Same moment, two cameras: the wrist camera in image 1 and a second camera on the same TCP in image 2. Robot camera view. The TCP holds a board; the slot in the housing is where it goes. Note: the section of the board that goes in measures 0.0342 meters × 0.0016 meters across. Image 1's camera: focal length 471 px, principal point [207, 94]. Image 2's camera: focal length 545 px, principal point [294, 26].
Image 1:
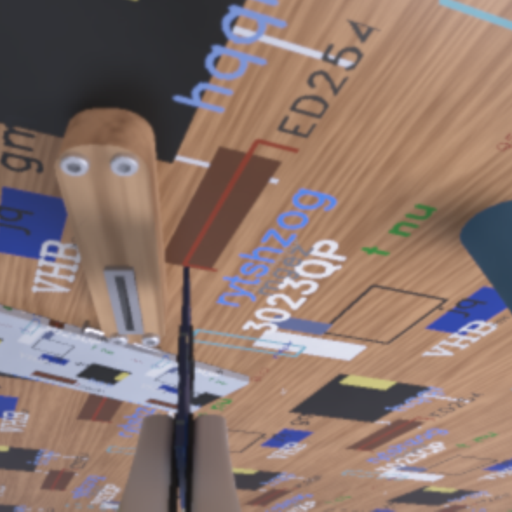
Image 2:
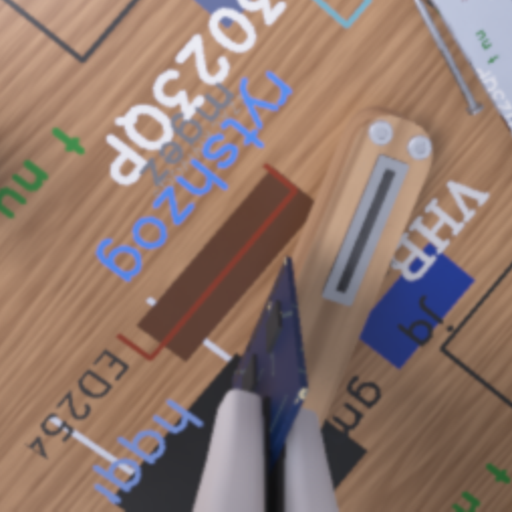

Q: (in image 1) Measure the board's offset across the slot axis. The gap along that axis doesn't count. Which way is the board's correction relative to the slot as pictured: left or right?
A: Left

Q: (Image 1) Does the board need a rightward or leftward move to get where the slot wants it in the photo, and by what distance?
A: Leftward, 18.3 mm

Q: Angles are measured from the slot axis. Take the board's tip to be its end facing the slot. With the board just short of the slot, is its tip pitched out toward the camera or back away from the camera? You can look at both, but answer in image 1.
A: Back away from the camera

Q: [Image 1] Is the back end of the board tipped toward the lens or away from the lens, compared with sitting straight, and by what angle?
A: Toward the lens, 6°

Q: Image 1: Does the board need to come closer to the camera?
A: No.

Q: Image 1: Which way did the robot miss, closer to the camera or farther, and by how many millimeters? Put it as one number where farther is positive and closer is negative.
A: -26.0 mm

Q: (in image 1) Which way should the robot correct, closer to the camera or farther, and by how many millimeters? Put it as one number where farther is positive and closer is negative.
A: +26.0 mm
